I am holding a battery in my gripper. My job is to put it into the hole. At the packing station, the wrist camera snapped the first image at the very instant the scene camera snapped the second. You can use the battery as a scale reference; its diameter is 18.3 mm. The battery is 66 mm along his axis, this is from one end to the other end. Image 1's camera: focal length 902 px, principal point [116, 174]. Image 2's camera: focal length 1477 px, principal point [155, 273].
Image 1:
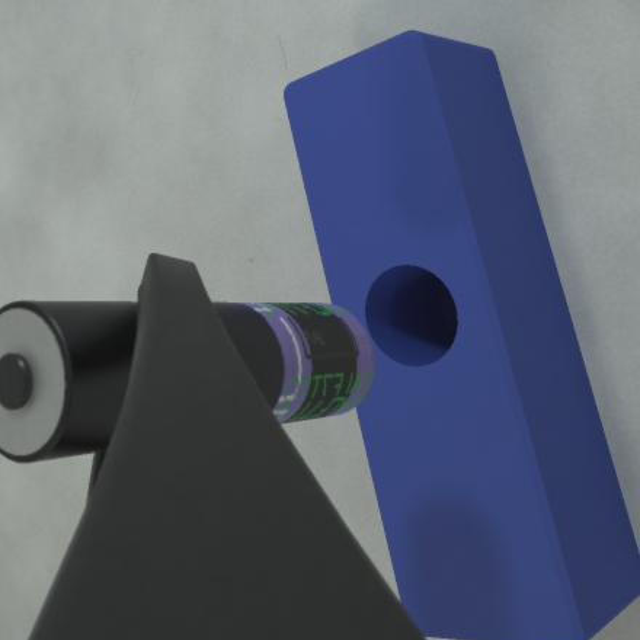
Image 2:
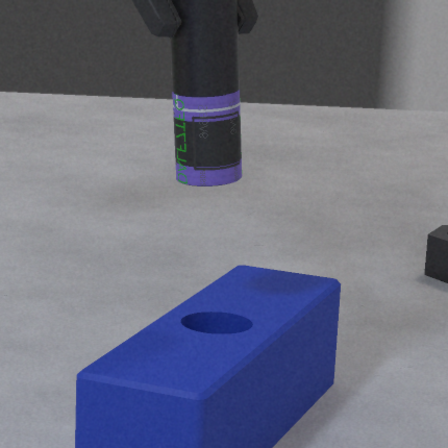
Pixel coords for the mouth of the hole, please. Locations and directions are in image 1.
[409, 315]

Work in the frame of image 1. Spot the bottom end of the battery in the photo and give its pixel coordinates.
[325, 358]

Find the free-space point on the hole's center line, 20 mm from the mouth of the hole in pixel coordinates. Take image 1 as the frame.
[354, 325]

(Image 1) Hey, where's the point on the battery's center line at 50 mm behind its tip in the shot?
[109, 374]

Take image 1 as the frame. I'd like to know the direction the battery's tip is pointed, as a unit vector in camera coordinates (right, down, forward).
[0.71, 0.10, 0.70]

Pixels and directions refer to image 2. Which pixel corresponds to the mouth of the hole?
[216, 322]

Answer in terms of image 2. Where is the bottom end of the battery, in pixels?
[209, 178]

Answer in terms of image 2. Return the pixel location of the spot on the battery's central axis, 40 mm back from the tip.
[203, 34]

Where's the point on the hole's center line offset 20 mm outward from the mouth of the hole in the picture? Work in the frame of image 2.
[220, 253]

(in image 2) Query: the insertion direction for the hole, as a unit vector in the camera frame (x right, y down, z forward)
[-0.03, 0.96, 0.27]

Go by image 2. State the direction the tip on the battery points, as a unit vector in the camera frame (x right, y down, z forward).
[0.05, 0.95, 0.32]

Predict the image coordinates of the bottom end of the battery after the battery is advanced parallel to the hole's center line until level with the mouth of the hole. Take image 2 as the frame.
[202, 315]

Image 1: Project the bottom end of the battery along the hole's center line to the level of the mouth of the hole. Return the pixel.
[442, 333]

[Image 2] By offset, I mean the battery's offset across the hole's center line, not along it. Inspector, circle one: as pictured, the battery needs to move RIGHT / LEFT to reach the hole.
Right

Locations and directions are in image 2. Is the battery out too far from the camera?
Yes

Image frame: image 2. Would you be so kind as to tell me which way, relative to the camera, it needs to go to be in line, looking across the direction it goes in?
Toward the camera

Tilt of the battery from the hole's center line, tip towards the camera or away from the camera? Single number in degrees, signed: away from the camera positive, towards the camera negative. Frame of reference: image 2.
2.9

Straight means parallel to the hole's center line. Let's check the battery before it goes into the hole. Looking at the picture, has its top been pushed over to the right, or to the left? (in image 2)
Left

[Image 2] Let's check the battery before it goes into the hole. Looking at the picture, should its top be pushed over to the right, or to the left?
Right

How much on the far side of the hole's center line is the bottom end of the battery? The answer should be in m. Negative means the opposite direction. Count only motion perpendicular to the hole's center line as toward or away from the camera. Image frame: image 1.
-0.0060

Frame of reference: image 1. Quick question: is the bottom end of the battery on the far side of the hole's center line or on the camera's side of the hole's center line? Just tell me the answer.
Camera's side
